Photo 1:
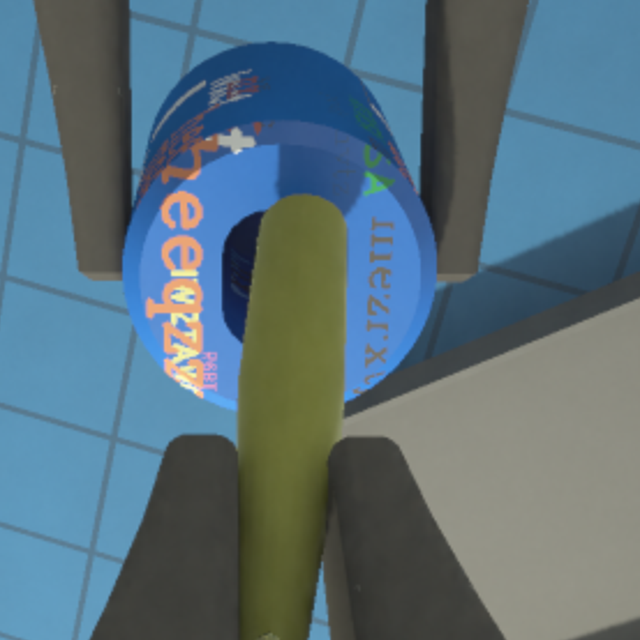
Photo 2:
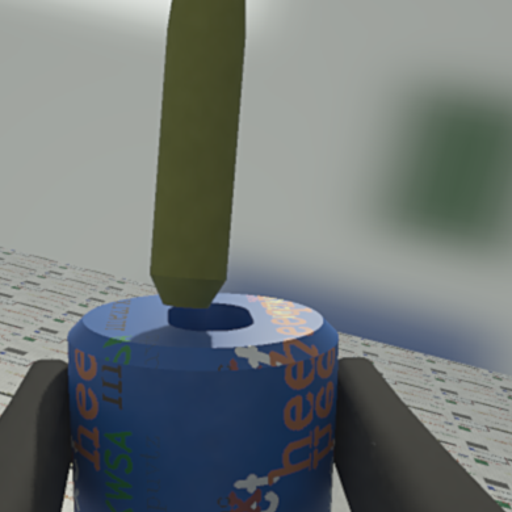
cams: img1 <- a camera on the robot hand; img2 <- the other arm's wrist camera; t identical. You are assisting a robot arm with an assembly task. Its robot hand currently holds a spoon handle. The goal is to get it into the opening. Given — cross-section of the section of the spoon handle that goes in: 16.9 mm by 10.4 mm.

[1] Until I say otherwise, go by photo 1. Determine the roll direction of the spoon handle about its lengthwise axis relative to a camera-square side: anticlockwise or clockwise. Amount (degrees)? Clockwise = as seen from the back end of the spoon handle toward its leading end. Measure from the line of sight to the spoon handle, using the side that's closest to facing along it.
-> 2° anticlockwise

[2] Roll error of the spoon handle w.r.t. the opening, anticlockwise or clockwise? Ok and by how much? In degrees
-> 1° clockwise

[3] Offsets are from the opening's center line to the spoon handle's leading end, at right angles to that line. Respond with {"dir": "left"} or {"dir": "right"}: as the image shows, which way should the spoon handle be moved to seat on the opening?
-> {"dir": "left"}

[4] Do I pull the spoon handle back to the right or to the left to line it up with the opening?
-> left

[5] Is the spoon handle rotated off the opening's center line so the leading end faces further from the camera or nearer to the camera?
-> nearer

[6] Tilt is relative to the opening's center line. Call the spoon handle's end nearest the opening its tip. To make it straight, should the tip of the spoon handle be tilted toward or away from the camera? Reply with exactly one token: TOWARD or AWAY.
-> AWAY

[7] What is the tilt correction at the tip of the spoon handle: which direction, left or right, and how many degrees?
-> Left, 6°

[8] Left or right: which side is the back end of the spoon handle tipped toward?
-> Left

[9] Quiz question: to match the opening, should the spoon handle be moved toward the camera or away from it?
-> Away from it

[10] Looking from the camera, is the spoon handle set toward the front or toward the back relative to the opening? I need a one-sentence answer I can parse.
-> It is set toward the front.

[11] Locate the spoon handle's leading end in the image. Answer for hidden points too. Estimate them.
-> (303, 243)

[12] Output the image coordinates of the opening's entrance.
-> (271, 282)

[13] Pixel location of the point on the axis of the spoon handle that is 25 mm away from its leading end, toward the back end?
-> (294, 352)

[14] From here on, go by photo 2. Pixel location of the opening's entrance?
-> (209, 316)

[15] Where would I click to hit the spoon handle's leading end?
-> (185, 305)

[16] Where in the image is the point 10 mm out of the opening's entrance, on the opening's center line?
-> (209, 248)

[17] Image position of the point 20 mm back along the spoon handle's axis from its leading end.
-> (196, 159)

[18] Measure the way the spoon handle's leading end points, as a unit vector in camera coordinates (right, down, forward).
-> [-0.07, 0.99, 0.08]

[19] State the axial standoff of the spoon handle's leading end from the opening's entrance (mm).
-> 2.9

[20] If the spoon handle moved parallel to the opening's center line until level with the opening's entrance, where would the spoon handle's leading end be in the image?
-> (185, 326)

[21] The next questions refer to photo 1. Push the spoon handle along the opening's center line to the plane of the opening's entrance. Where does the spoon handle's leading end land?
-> (302, 235)
